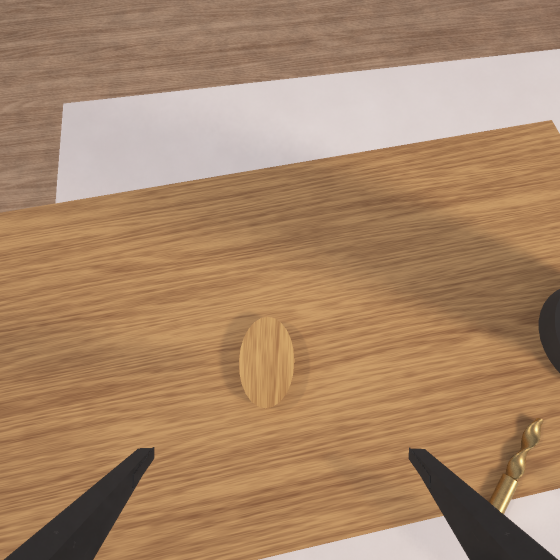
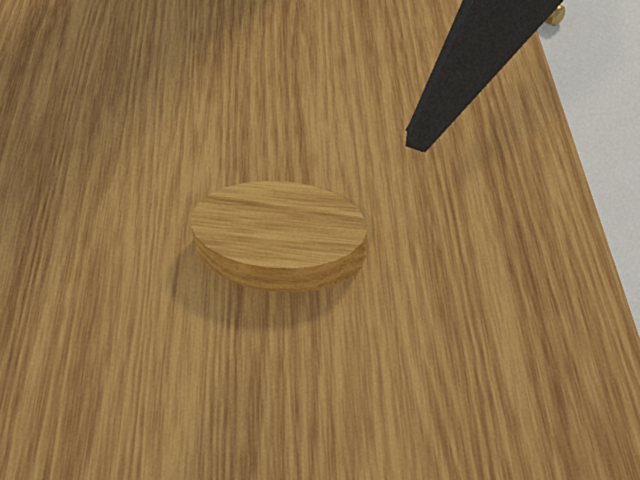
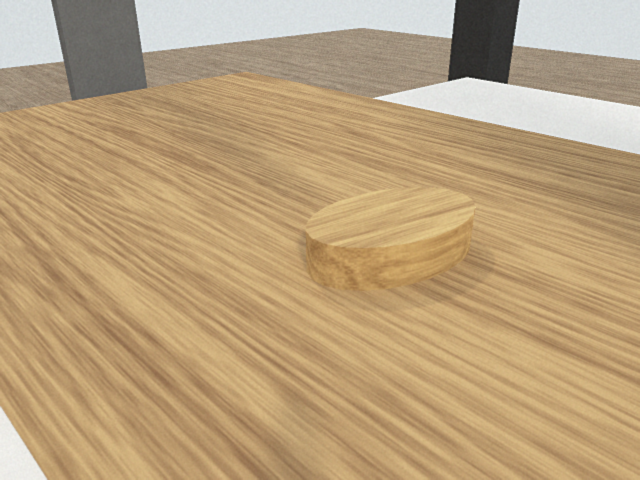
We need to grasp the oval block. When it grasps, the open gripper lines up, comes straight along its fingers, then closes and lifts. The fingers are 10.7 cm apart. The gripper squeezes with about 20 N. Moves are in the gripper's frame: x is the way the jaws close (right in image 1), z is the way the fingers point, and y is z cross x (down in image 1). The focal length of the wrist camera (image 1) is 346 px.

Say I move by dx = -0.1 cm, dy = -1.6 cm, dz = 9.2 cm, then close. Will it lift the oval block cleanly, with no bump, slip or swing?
No.

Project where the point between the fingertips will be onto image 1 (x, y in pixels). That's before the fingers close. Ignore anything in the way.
[280, 360]

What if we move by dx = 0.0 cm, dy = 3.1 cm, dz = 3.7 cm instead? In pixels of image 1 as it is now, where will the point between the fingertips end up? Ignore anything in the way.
[281, 475]
